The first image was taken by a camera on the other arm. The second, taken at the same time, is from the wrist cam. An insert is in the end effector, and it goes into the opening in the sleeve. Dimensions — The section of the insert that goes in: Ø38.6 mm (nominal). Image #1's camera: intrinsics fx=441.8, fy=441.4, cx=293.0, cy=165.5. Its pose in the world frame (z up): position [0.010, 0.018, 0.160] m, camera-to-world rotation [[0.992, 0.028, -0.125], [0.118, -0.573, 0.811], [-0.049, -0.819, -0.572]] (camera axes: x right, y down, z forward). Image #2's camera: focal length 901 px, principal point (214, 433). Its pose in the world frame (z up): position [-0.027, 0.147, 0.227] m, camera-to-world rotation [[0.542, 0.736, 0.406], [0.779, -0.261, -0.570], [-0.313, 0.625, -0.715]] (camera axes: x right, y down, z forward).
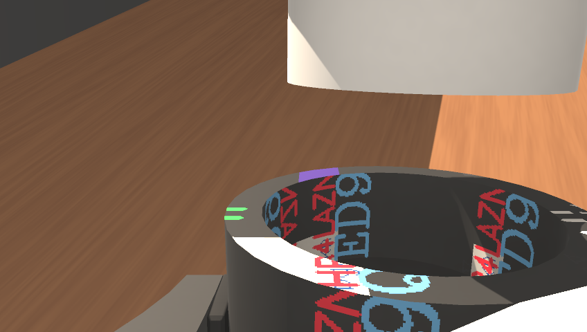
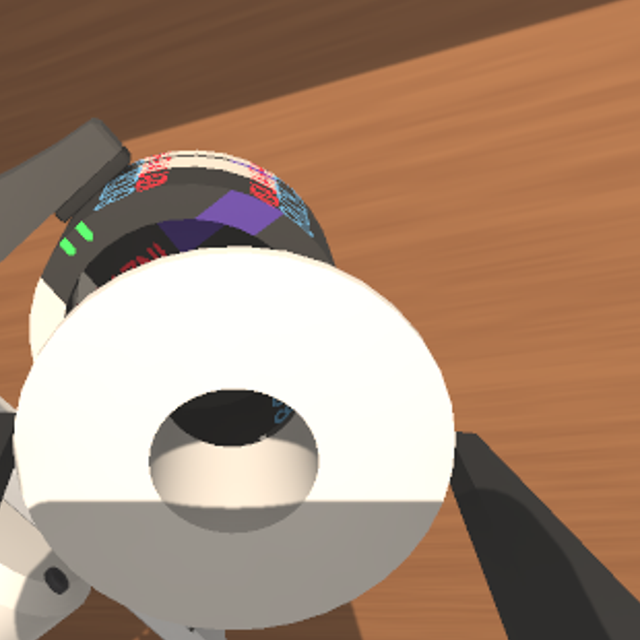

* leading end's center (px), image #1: (420, 83)
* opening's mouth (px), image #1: (403, 208)
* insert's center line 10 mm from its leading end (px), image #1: (426, 10)
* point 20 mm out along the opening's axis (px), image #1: (412, 63)
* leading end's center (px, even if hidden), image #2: (231, 384)
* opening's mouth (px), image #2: (190, 345)
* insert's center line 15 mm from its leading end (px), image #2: (233, 439)
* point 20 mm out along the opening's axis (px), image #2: (185, 404)
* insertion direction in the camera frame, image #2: [0.01, -0.49, 0.87]
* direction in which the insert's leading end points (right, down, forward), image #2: [0.00, -0.50, 0.86]
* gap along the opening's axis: 17.1 mm
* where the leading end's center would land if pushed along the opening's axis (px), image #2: (230, 336)
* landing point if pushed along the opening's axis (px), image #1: (413, 195)
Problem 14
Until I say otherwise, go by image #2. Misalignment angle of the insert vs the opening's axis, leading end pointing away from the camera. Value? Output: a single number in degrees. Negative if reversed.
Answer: -0.9
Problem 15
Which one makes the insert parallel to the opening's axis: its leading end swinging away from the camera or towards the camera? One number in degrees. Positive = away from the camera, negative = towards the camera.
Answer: 0.9
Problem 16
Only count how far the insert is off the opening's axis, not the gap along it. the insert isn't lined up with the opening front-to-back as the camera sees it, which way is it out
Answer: forward, toward the camera
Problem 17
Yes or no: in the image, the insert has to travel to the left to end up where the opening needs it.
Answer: Yes
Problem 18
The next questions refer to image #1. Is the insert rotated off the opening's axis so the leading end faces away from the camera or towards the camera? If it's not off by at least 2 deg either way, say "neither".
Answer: neither
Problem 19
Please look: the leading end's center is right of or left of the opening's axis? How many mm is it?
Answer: 1.2 mm right
